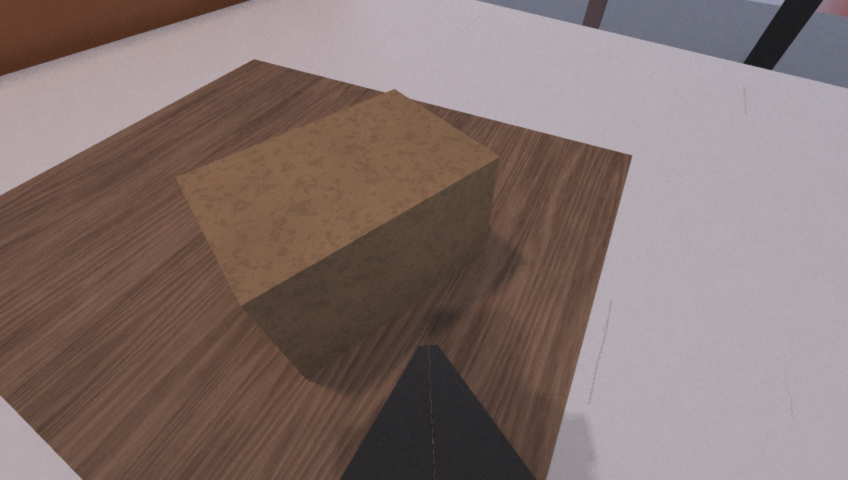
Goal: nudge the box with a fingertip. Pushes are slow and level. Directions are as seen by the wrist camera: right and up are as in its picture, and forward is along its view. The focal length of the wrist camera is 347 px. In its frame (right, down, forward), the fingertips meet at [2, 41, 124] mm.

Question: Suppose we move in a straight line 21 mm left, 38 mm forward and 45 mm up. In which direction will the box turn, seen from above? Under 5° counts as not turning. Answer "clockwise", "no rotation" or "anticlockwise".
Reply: anticlockwise
